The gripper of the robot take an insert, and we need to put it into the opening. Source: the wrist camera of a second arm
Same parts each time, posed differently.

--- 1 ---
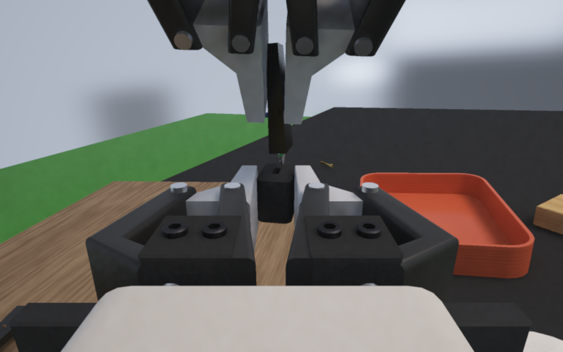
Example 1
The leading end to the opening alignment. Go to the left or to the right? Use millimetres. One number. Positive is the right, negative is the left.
-2.2

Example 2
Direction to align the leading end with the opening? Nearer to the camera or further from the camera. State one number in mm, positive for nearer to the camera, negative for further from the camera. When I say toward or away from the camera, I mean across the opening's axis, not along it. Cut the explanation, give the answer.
-1.0

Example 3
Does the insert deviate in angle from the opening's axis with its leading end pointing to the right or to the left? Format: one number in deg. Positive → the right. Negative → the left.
3
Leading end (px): (282, 163)
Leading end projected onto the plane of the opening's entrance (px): (282, 171)
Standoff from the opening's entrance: 3.0 mm

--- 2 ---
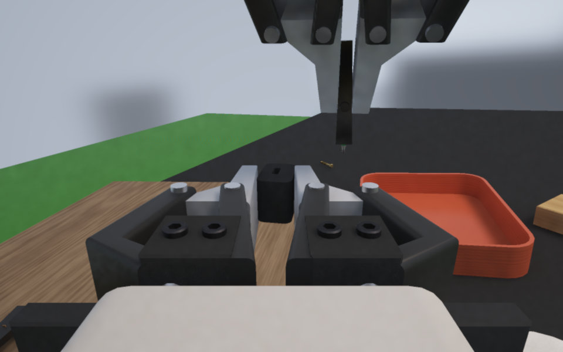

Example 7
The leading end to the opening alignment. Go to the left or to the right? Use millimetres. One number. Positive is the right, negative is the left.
-25.3

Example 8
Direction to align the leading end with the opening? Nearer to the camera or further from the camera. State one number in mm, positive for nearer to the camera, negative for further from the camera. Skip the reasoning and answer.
12.4

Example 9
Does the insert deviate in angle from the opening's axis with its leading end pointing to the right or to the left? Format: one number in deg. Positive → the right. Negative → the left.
2
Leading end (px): (343, 152)
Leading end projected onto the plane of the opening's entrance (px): (342, 161)
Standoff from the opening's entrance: 4.0 mm

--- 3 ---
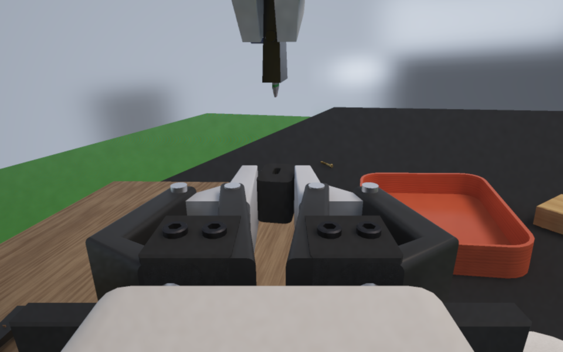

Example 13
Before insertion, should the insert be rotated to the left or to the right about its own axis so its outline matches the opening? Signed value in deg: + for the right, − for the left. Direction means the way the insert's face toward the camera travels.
0

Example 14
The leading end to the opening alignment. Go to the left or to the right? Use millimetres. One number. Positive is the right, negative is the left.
0.0

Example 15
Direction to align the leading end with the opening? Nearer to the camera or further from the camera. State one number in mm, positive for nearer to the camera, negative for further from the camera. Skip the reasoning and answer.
0.0

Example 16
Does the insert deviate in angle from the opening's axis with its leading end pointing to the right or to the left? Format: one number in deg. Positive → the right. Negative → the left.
0
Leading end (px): (275, 96)
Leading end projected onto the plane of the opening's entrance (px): (276, 170)
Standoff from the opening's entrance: 27.0 mm

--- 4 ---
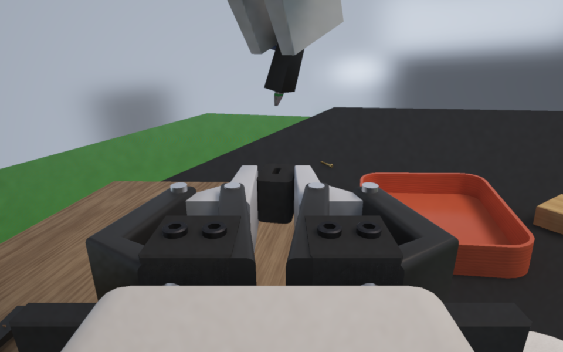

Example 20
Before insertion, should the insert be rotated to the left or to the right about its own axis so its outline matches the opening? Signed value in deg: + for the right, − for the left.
11

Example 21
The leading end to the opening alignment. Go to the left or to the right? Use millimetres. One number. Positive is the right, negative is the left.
-0.1

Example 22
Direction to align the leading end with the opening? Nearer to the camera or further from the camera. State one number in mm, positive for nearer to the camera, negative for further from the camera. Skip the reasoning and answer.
-1.4

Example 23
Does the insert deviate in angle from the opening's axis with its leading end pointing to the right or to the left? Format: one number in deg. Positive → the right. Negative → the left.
-15
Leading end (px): (276, 105)
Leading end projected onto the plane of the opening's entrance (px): (276, 171)
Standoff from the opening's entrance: 24.2 mm

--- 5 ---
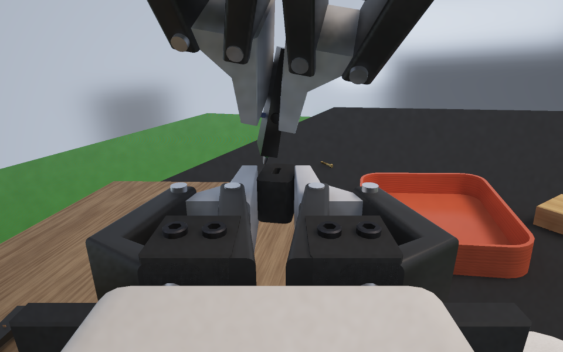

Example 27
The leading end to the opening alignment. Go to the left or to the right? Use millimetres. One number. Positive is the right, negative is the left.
4.5

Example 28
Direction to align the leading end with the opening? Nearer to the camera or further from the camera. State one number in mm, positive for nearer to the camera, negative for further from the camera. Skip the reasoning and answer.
1.9

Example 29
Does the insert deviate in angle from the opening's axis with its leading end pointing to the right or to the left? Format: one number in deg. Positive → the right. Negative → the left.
-11
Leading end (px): (264, 163)
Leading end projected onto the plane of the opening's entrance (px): (264, 169)
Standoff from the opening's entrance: 2.3 mm

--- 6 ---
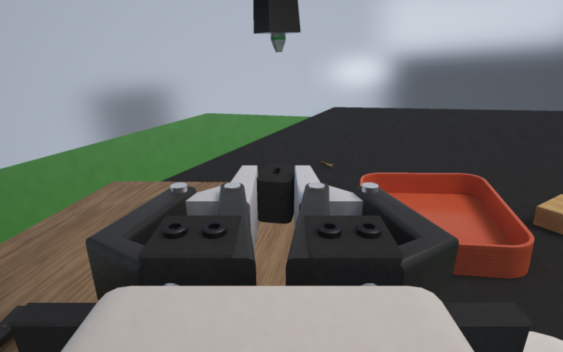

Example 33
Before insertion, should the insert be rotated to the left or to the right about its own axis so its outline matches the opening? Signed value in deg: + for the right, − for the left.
29

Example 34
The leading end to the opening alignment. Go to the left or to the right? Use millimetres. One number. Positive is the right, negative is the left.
-1.2

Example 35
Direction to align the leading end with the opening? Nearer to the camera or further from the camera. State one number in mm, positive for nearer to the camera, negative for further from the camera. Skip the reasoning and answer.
-8.4

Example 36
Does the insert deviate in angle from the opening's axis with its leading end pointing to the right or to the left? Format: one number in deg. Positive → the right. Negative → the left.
3
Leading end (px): (278, 52)
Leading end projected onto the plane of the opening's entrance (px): (279, 178)
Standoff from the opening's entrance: 41.6 mm

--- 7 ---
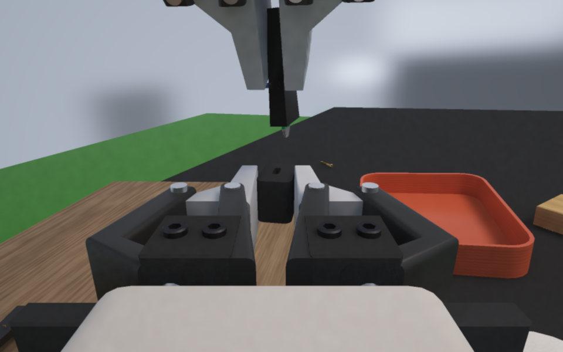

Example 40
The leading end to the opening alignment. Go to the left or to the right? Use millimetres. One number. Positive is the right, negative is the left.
-3.7

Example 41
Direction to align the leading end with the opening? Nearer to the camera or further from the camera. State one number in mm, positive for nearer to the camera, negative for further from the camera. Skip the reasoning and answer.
-1.1

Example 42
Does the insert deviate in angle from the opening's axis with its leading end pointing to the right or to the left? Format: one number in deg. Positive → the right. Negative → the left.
4
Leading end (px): (286, 136)
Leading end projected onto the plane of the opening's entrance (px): (286, 171)
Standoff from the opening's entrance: 13.2 mm

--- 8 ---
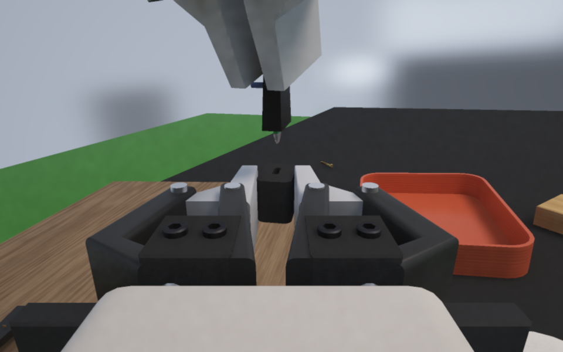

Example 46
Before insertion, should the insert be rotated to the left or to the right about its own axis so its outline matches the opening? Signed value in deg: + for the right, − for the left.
4

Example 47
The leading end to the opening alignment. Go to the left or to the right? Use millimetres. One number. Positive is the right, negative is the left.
-0.5

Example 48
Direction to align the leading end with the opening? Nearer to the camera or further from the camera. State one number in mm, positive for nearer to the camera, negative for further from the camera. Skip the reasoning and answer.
-12.0

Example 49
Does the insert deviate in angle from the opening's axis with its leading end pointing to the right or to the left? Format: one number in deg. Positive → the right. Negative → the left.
0
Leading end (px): (277, 142)
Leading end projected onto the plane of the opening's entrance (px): (277, 182)
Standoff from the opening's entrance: 14.1 mm
